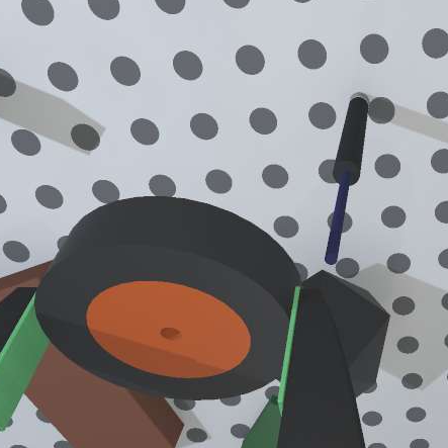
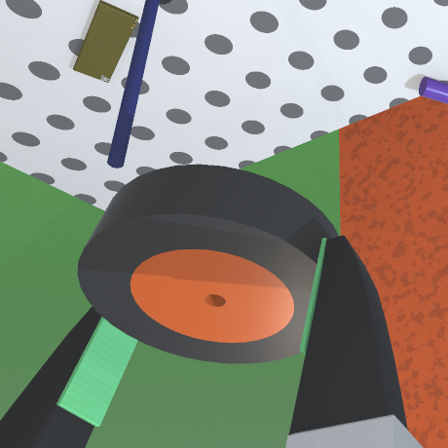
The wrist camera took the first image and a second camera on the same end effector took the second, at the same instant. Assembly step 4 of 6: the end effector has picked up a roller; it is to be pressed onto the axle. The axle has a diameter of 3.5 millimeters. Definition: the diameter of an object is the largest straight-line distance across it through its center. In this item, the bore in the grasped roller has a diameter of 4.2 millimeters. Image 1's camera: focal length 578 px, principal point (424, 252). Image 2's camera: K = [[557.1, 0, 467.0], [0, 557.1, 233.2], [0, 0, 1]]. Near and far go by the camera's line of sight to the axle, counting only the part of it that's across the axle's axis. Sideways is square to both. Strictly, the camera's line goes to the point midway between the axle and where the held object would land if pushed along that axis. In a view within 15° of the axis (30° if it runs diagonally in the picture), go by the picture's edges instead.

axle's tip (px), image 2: (115, 165)
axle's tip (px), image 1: (330, 260)
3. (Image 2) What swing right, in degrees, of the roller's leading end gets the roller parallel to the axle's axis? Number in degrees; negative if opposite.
-10.3
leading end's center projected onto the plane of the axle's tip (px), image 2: (240, 155)
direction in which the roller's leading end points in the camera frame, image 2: [-0.05, -0.72, 0.69]
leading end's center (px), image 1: (189, 282)
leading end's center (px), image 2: (231, 248)
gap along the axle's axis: 26.5 mm
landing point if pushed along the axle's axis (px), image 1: (220, 229)
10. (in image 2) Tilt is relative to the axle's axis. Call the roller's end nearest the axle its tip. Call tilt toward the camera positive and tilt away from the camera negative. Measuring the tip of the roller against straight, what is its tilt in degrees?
-11.2°
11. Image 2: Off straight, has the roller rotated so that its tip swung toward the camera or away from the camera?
Away from the camera
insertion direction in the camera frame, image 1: [-0.05, -0.48, 0.87]
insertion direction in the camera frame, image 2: [-0.12, -0.87, 0.48]
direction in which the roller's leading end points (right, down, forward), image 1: [-0.03, -0.69, 0.72]
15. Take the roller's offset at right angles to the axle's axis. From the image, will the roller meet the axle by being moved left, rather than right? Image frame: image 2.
Yes
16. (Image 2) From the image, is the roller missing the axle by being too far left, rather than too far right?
No
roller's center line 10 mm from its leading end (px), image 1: (177, 317)
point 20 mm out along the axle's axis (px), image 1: (323, 301)
